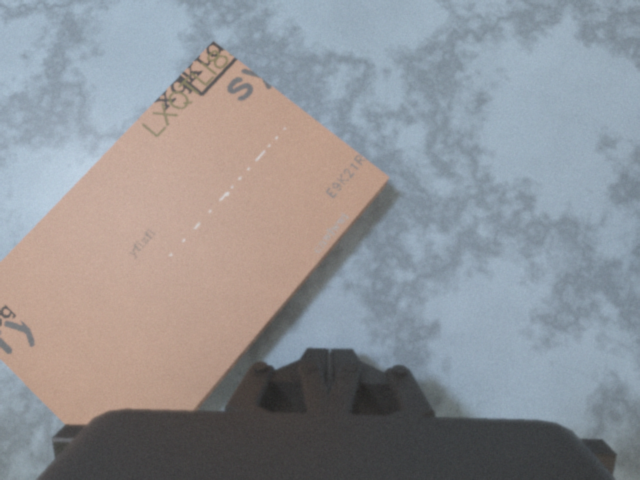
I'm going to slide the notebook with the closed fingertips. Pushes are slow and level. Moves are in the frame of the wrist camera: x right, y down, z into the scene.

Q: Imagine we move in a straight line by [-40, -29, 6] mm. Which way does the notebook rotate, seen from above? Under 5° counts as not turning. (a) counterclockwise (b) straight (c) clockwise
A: b

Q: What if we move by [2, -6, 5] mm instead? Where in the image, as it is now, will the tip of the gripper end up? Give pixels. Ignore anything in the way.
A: [335, 355]

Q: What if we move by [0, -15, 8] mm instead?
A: [329, 328]
